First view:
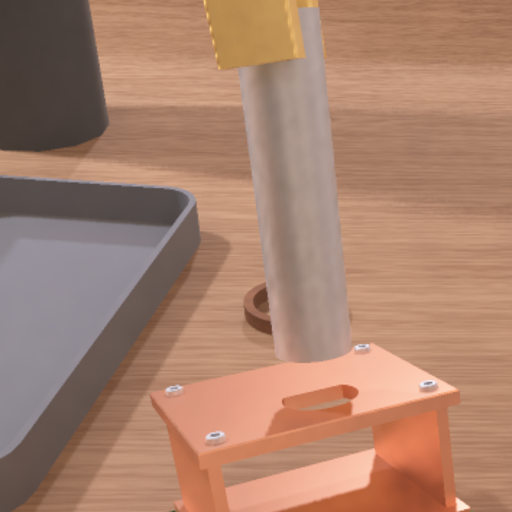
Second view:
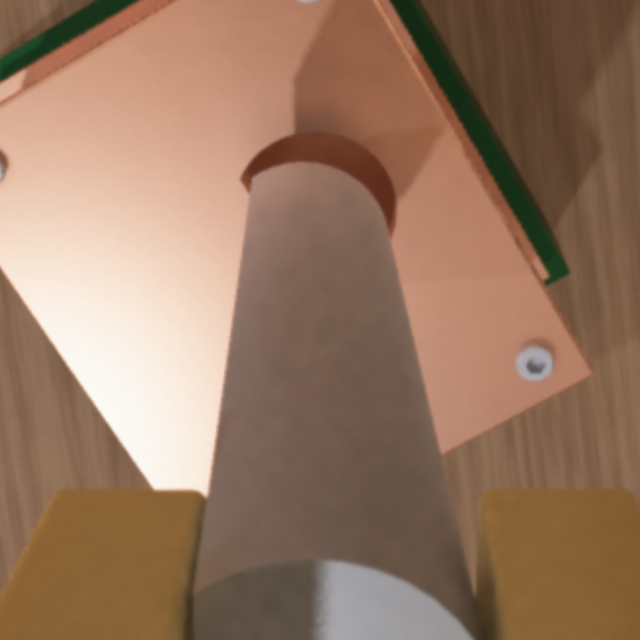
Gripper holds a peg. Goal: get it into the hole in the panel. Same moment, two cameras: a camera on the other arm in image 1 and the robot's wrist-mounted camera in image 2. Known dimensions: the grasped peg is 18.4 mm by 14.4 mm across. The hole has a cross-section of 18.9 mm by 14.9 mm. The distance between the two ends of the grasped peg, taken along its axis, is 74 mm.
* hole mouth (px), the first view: (320, 396)
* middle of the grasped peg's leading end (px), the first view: (314, 350)
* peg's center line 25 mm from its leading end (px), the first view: (302, 245)
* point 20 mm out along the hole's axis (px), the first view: (308, 316)
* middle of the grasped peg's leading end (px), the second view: (302, 246)
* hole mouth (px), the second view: (315, 210)
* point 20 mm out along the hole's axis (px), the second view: (314, 276)
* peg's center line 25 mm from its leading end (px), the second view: (303, 337)
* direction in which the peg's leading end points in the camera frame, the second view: [-0.04, -0.19, 0.98]
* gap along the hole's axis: 11.2 mm
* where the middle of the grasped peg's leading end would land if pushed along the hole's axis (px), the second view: (304, 212)
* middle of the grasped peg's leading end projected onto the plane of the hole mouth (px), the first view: (320, 395)
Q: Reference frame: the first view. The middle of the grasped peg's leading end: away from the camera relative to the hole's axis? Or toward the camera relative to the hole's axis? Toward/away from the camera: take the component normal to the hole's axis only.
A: away
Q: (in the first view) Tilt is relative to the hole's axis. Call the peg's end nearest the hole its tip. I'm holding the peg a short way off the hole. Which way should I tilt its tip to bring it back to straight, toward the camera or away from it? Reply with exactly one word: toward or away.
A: toward
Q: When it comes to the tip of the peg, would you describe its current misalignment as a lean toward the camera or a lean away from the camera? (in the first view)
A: Away
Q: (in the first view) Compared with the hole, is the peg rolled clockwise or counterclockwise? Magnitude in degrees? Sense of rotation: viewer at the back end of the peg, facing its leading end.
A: 30.2° clockwise
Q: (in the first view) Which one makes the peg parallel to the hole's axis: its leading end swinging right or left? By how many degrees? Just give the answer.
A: 1.9° right
